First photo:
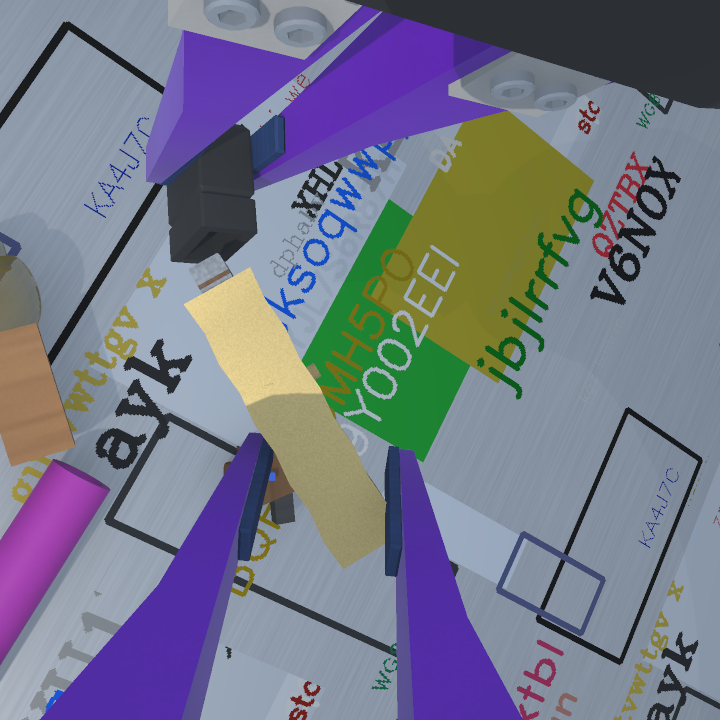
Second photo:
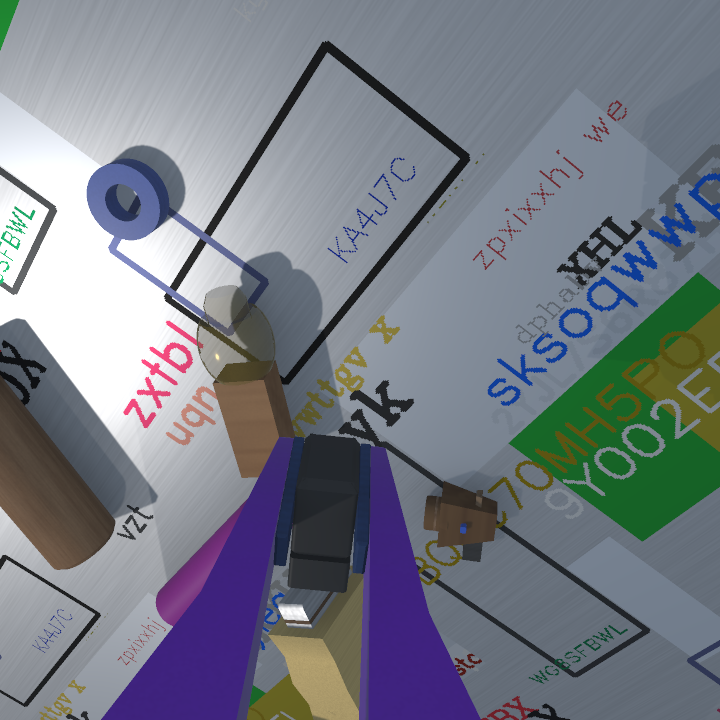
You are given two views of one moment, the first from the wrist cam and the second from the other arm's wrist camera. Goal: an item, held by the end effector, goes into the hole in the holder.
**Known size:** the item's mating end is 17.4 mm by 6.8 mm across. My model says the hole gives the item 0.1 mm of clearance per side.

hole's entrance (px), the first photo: (212, 247)
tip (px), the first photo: (207, 265)
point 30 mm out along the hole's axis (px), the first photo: (221, 386)
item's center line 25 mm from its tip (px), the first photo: (268, 369)
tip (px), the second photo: (310, 577)
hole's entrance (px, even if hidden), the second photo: (320, 556)
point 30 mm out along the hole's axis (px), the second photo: (308, 668)
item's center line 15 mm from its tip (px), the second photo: (336, 632)
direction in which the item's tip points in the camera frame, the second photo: [-0.36, -0.89, -0.28]
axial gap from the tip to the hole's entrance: 0.0045 m
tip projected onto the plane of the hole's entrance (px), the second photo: (312, 559)
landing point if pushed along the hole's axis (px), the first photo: (206, 244)
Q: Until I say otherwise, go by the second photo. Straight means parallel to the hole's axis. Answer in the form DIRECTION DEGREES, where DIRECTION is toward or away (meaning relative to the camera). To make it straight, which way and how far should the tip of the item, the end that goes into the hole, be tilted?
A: toward 2
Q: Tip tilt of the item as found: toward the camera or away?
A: As found, the tip is tilted 2° away from the camera.
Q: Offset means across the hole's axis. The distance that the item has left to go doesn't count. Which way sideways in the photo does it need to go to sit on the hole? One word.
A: right
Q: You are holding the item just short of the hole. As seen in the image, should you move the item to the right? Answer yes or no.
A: Yes
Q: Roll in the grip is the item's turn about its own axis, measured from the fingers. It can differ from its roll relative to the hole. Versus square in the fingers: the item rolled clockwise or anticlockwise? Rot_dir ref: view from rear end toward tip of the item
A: clockwise
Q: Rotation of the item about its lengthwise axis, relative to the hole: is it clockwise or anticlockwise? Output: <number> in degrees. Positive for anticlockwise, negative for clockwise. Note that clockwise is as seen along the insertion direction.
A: 28
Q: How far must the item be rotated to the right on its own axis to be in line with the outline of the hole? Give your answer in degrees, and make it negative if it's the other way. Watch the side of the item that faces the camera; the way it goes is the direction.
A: 28
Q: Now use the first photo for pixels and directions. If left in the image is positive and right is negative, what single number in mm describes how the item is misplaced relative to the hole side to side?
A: +1.1 mm
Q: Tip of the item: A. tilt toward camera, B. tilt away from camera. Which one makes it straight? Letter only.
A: B
